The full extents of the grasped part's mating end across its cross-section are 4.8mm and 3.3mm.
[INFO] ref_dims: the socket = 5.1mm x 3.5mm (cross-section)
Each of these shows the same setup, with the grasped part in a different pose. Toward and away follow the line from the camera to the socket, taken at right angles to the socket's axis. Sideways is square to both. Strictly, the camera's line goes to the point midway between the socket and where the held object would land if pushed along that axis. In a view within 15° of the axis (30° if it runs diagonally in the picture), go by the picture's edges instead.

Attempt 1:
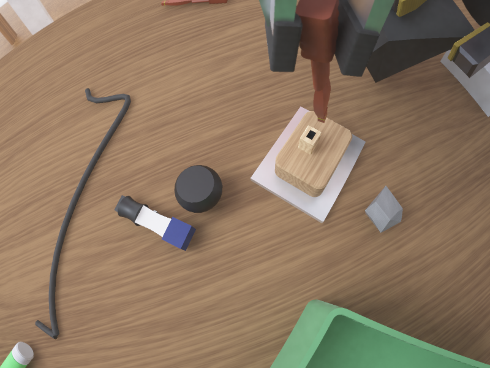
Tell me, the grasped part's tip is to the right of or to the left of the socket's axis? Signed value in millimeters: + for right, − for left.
+3.0
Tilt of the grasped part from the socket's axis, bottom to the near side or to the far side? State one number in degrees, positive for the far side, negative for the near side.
+12
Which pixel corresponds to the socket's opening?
(311, 134)

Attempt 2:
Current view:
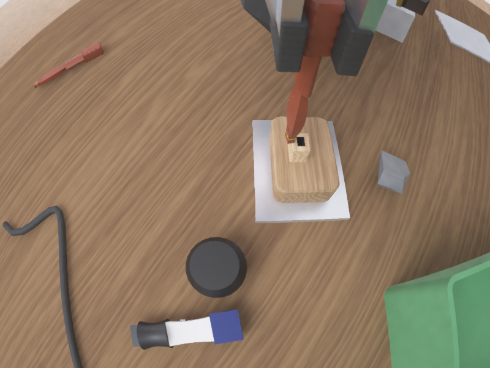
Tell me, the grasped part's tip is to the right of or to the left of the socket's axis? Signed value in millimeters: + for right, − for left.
-5.1
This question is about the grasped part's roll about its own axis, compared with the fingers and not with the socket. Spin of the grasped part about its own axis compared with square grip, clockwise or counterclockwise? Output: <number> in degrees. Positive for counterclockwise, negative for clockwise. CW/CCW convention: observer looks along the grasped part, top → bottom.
+9
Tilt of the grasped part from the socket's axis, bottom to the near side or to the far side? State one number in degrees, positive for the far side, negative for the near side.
0
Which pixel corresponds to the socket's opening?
(300, 141)

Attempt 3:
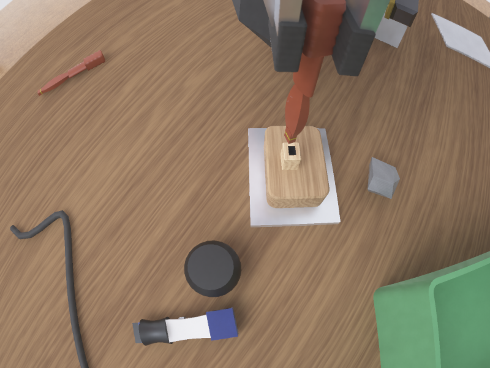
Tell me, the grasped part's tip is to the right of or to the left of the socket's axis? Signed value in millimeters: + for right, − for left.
-2.4
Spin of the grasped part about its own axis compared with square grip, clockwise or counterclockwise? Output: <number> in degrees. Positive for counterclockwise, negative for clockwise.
+19
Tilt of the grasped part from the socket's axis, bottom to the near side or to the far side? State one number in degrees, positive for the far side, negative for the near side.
0
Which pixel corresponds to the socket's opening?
(292, 150)

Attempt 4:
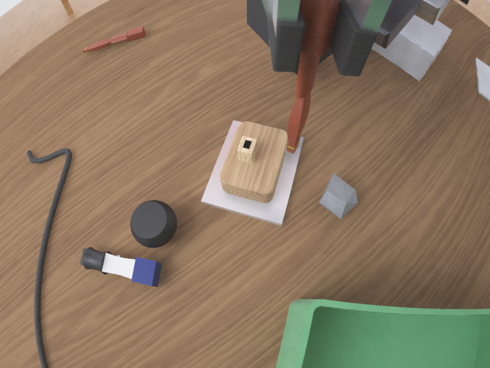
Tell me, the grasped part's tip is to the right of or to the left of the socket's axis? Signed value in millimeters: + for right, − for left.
+21.5
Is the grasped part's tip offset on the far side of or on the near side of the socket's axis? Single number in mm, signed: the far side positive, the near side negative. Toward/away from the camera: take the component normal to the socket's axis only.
-13.0
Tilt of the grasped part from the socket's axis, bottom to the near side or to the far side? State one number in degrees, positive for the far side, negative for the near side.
-6
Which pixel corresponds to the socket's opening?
(247, 144)

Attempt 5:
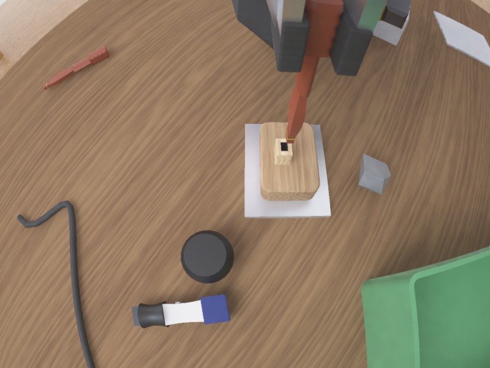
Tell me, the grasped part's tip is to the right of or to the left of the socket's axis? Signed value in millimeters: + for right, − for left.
+1.6
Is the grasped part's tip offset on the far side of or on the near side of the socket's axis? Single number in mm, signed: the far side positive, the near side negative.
-4.2
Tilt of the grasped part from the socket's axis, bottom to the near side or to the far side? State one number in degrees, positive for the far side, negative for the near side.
-2
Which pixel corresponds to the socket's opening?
(284, 146)

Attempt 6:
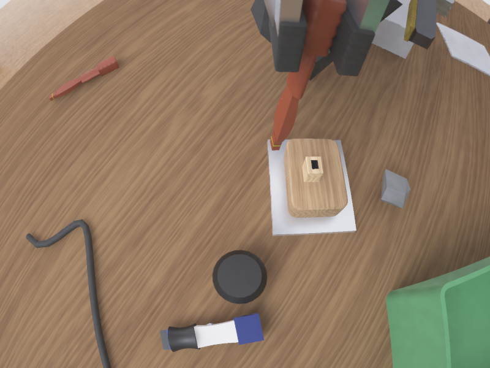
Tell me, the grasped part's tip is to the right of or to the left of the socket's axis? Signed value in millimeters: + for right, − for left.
-20.5
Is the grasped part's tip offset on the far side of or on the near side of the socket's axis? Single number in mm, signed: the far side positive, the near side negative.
-8.5
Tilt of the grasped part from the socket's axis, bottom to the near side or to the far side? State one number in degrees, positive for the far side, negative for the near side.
-7
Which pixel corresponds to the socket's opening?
(314, 164)

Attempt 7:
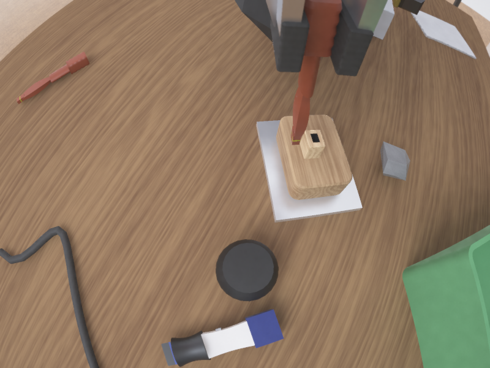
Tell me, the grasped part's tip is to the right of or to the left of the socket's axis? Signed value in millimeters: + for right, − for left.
-8.0
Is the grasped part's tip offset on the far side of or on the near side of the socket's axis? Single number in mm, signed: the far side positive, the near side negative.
-7.8
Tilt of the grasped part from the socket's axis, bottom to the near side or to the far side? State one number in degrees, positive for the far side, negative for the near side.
+3
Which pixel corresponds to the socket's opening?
(315, 137)

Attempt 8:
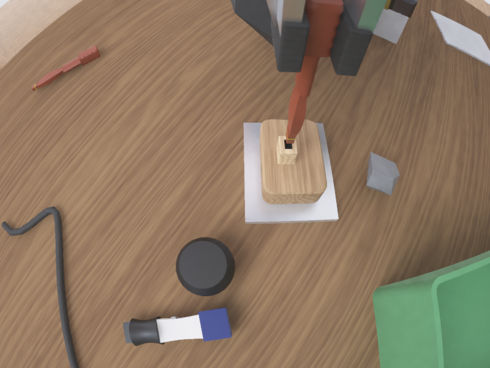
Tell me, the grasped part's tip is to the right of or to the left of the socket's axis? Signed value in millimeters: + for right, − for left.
0.0
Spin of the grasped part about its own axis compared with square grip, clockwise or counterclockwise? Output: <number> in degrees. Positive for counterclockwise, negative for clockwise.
0
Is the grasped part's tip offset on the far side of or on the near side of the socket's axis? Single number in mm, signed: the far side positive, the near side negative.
0.0
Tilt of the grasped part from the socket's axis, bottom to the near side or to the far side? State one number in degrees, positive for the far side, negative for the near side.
0
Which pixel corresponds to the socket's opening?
(288, 144)
